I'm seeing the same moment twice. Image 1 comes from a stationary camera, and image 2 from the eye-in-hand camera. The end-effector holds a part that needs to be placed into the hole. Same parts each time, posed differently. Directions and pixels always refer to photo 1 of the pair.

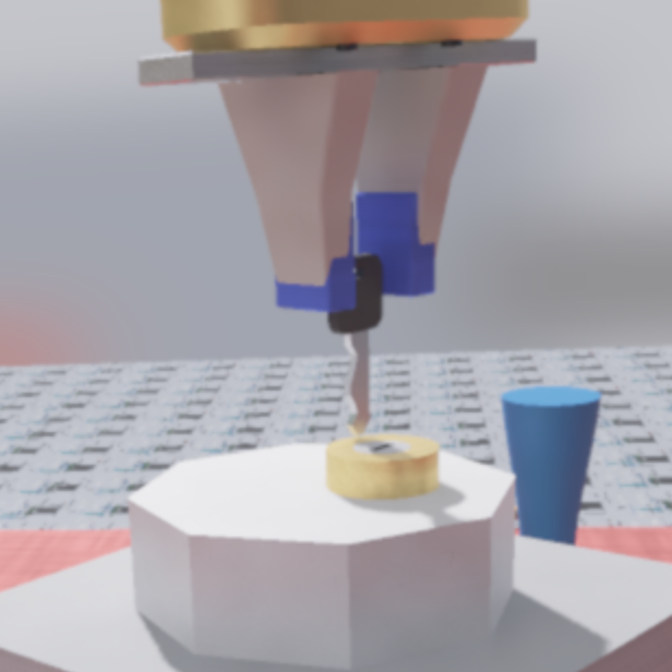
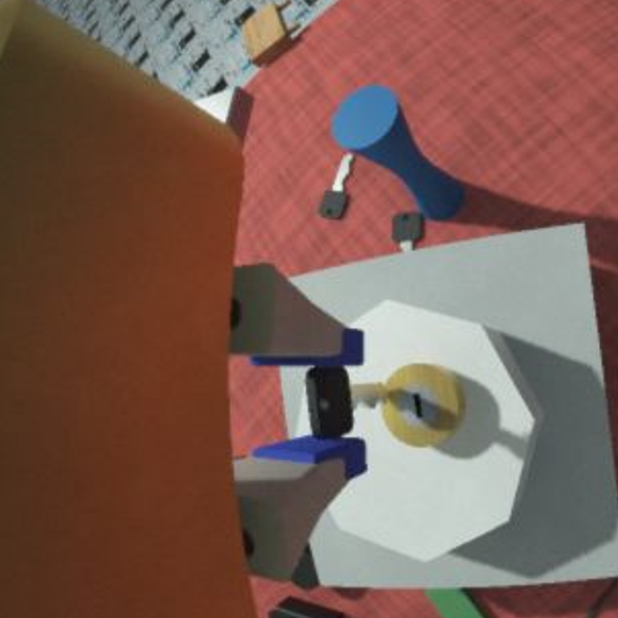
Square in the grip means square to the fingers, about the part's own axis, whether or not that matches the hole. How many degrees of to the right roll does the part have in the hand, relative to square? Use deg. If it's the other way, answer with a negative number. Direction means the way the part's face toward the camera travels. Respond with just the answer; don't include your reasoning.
6

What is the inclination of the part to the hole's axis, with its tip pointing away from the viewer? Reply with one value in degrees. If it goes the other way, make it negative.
0

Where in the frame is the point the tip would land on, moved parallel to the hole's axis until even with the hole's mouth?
[358, 438]

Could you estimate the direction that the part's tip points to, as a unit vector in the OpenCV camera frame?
[0.07, 0.96, 0.27]

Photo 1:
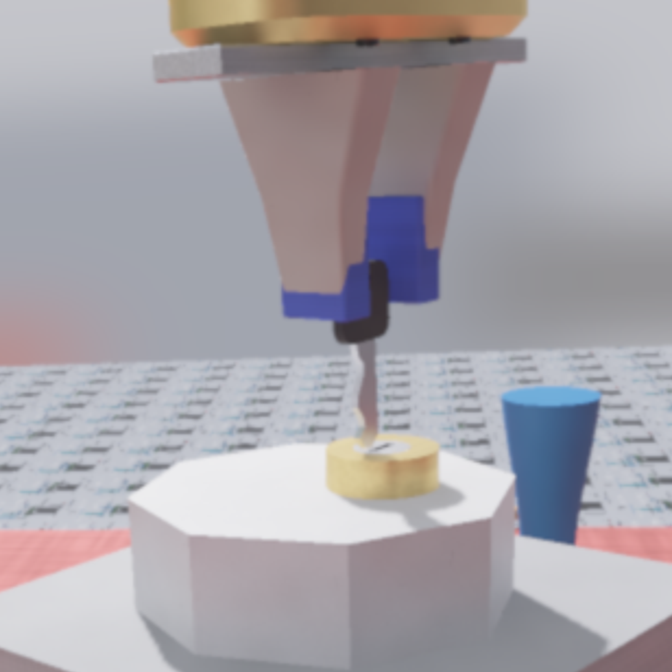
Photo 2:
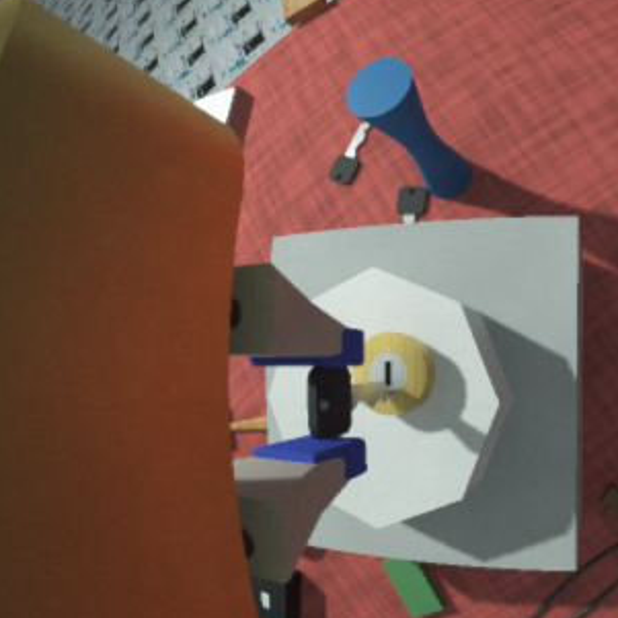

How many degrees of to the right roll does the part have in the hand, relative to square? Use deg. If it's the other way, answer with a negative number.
0

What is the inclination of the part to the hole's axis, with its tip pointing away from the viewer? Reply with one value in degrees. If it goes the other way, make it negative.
0

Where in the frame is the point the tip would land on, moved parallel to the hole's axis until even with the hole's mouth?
[366, 452]

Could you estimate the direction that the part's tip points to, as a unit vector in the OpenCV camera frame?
[0.08, 0.96, 0.27]

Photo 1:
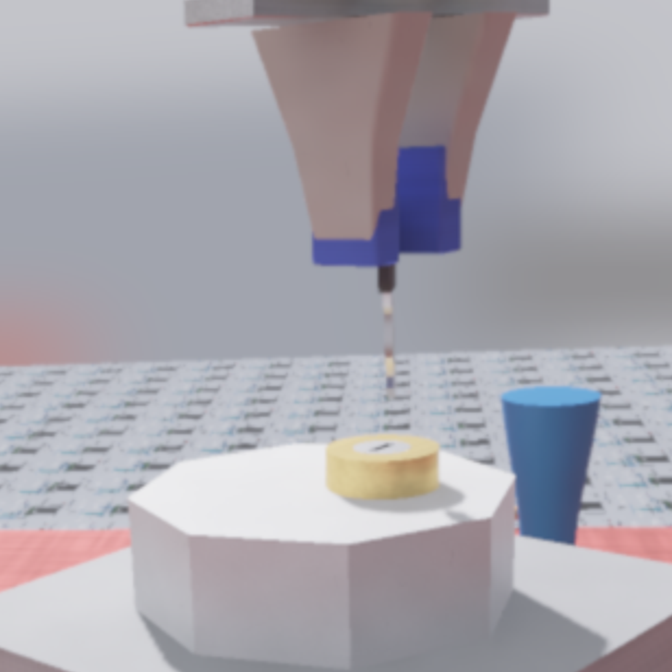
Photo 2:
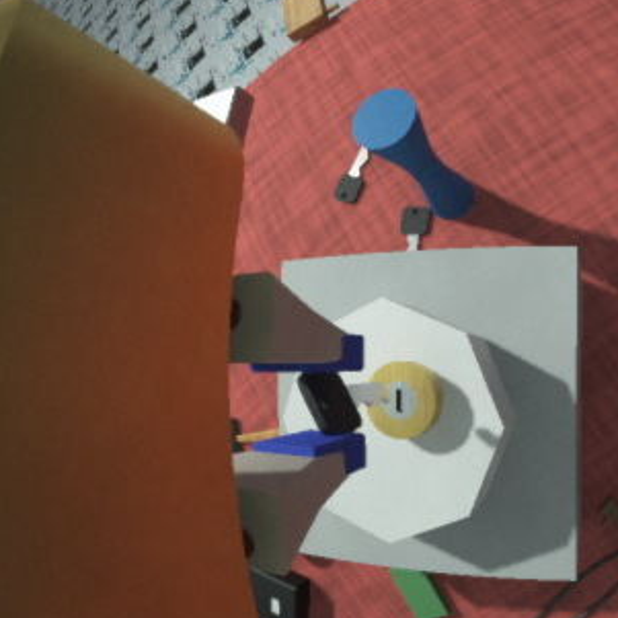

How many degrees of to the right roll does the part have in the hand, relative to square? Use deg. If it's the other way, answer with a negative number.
31

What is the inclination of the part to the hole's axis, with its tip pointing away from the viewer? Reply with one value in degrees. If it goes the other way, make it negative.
0

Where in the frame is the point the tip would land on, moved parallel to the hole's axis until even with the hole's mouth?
[392, 444]

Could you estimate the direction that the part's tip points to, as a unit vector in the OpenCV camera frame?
[0.09, 0.96, 0.26]

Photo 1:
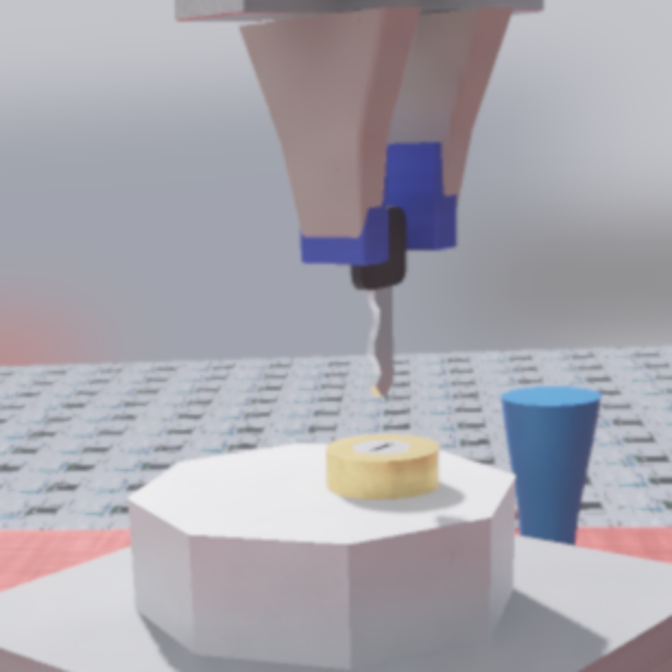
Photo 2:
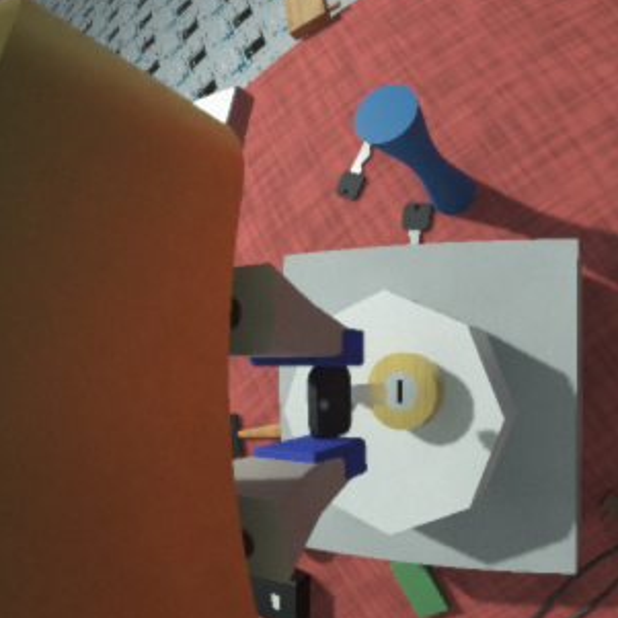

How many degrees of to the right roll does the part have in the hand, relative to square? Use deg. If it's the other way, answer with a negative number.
0

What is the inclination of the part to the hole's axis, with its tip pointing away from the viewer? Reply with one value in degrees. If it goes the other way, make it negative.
0

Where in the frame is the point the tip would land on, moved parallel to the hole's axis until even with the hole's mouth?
[381, 447]

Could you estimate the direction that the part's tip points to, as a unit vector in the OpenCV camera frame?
[0.07, 0.96, 0.27]
